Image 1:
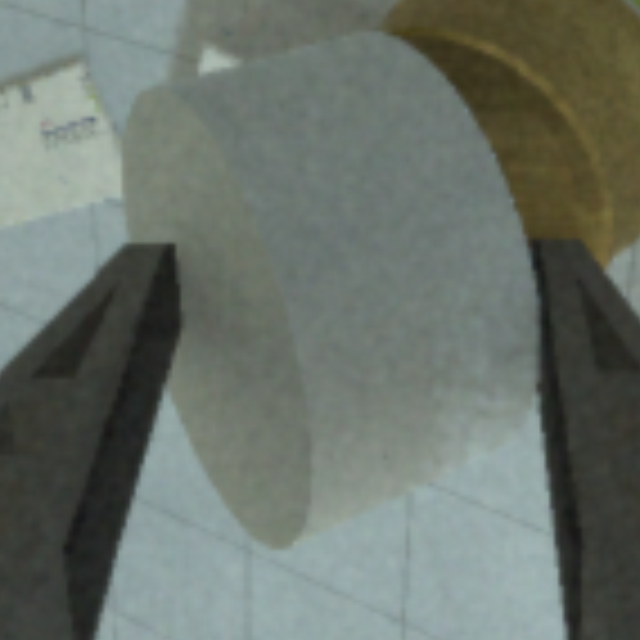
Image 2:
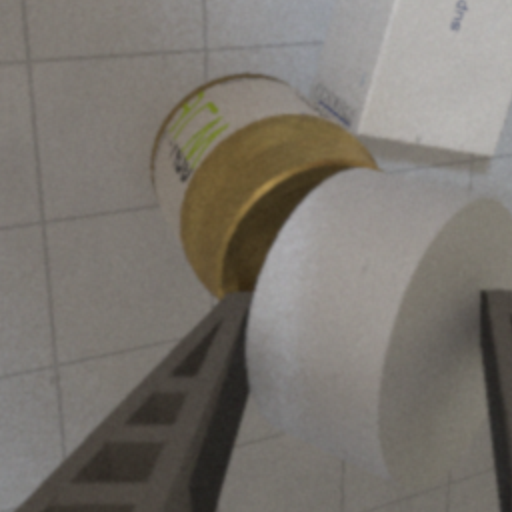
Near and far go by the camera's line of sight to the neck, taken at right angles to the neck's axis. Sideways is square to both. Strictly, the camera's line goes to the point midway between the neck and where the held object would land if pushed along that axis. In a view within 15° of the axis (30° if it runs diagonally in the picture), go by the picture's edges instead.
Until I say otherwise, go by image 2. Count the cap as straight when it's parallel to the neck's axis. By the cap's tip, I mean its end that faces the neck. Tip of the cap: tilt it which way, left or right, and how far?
27° to the right
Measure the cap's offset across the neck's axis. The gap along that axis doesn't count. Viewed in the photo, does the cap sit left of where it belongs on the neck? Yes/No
Yes
